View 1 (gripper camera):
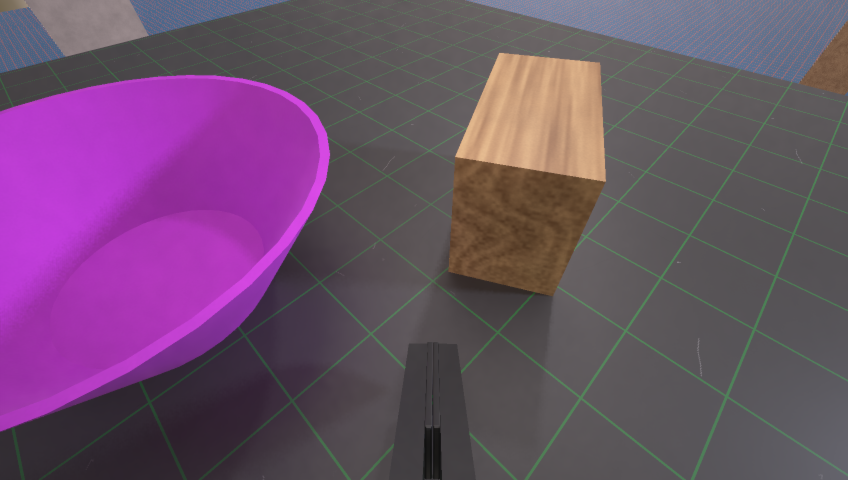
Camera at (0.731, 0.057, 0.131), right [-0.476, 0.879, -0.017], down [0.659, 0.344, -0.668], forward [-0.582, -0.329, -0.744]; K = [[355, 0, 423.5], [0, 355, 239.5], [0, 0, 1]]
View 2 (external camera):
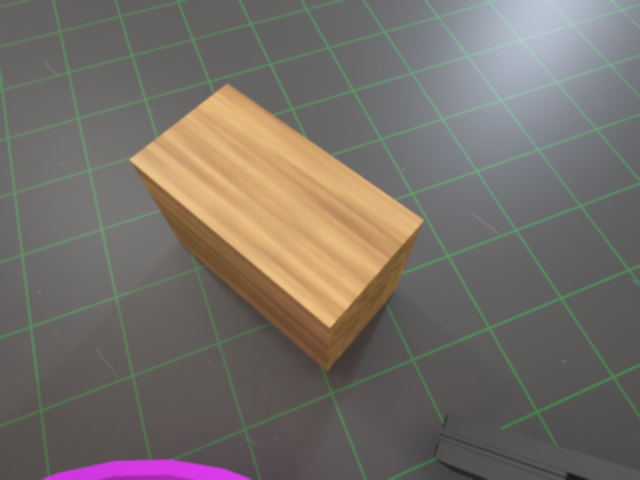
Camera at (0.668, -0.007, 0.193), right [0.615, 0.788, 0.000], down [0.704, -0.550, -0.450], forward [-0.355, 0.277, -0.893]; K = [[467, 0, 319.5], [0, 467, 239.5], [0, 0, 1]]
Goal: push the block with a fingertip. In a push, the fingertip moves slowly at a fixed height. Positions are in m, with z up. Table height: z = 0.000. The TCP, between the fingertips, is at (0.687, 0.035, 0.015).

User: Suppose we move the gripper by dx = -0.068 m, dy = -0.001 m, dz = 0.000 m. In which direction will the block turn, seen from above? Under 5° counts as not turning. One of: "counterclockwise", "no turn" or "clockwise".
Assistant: no turn
